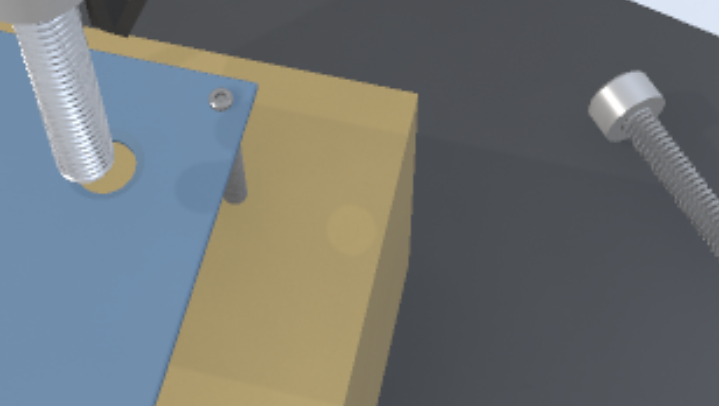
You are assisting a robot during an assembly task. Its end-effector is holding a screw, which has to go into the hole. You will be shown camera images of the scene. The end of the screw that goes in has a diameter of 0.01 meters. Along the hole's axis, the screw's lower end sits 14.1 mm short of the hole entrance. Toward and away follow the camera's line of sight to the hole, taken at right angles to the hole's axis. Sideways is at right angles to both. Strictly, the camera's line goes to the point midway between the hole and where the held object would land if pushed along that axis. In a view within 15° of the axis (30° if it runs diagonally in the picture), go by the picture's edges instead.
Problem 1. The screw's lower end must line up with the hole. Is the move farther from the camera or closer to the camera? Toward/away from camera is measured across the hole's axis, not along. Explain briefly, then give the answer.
Bottom at [86, 159], hole at [104, 163]
Gap along the axis ≈ 14.1 mm
Pushed straight in, it lands at [98, 197]
Its miss has a component of 30.7 px closer to the camera
Scale that way ≈ 4.95 px/mm
Offset = 30.7 / 4.95 = 6.2 mm
Answer: farther
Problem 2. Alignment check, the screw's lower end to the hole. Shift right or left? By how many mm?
2.9 mm right
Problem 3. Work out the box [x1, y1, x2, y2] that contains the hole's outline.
[74, 136, 135, 190]
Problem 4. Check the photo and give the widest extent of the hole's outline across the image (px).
62
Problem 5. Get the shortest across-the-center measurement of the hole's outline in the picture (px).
52
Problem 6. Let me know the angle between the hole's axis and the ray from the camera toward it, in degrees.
30
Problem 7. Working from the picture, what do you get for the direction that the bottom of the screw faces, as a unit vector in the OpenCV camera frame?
[0.01, 0.65, 0.76]
